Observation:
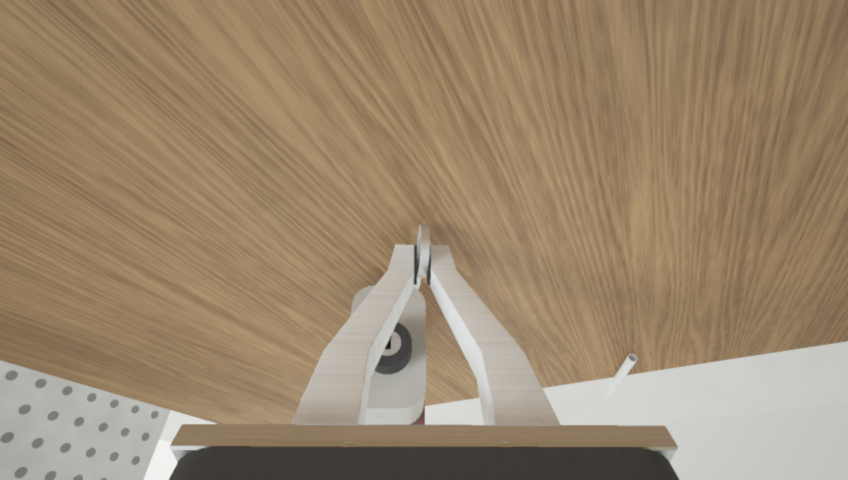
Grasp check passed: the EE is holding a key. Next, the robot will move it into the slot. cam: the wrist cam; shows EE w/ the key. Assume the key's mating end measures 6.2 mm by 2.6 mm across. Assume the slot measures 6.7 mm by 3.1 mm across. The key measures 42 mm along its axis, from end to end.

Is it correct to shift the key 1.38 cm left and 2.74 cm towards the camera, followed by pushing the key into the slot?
Not yet. Swing the key's back end 4.3 degrees left, pivoting on its tip. Then make that move, and push it straight in.
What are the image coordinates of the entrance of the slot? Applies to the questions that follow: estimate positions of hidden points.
(387,342)
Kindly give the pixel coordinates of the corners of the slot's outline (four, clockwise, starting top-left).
(384,335), (391,335), (390,349), (383,349)
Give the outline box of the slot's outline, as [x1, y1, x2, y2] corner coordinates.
[383, 335, 391, 349]
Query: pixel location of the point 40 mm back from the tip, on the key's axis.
(424,237)
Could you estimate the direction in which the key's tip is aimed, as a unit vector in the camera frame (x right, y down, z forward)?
[-0.11, 0.62, 0.78]
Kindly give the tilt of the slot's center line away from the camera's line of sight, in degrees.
24.7 degrees
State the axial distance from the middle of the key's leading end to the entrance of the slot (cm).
0.15 cm
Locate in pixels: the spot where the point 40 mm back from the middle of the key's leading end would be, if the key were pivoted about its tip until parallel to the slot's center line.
(417,236)
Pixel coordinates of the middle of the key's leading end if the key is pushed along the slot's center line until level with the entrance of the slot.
(415,289)
